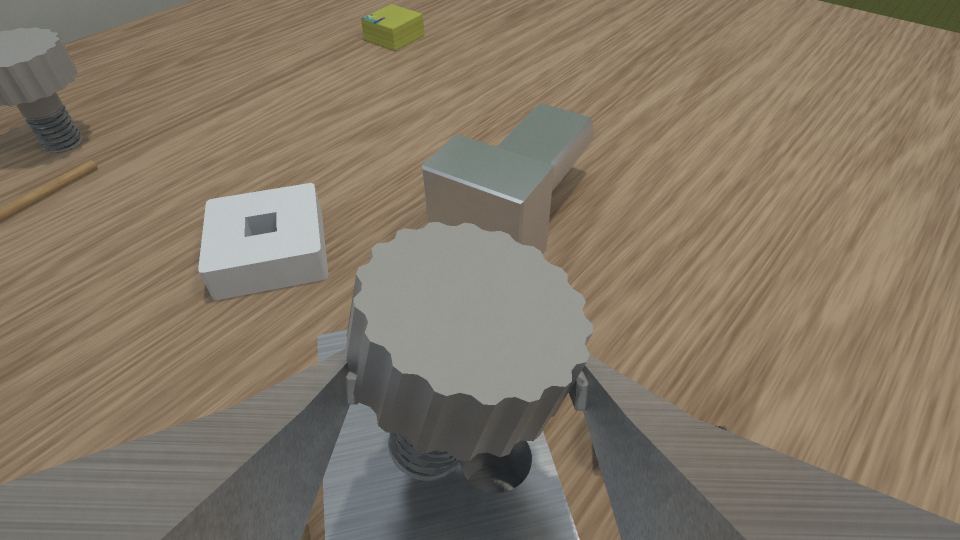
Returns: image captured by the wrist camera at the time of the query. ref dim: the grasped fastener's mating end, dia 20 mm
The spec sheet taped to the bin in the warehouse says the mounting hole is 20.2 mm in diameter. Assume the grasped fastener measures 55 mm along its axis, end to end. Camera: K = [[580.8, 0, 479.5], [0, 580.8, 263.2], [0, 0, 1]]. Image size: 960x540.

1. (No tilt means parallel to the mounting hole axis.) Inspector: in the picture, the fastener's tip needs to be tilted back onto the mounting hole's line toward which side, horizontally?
Right

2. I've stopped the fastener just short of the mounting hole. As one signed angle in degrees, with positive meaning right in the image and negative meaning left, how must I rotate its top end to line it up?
-15.4°

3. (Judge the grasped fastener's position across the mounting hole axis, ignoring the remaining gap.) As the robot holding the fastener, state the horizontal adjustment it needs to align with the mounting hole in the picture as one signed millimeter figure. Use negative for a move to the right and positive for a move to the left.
-19 mm

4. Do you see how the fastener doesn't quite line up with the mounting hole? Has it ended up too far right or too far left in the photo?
It's ended up too far left.
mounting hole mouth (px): (495, 457)
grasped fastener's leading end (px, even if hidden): (424, 446)
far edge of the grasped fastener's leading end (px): (423, 415)
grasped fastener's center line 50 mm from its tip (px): (470, 318)
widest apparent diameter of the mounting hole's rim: 72 px
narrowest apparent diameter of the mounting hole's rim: 68 px
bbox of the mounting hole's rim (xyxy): [459, 424, 531, 492]
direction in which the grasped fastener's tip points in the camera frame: [-0.25, 0.72, 0.65]
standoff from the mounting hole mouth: 14 mm
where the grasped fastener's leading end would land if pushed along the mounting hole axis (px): (428, 469)
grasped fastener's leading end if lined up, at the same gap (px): (496, 433)
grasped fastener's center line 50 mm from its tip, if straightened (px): (404, 324)
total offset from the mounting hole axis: 19 mm
